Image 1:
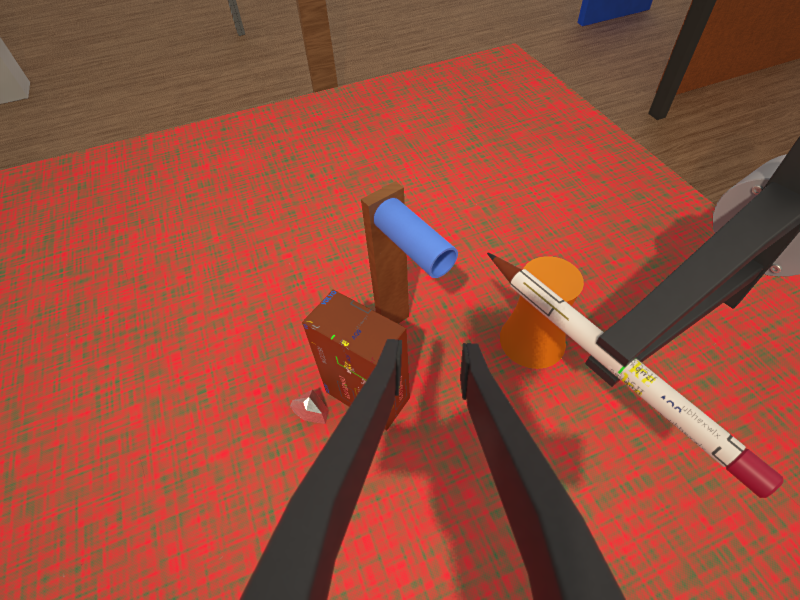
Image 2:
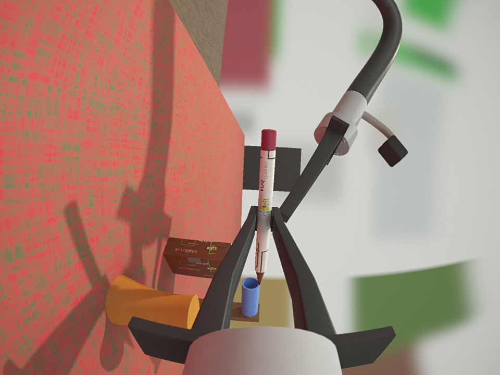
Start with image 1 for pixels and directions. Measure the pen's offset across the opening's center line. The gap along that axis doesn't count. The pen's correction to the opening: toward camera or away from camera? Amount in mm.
Toward camera, 1.7 mm.

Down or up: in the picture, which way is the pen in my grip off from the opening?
up

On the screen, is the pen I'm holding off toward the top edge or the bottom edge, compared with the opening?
top

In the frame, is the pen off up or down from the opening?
up
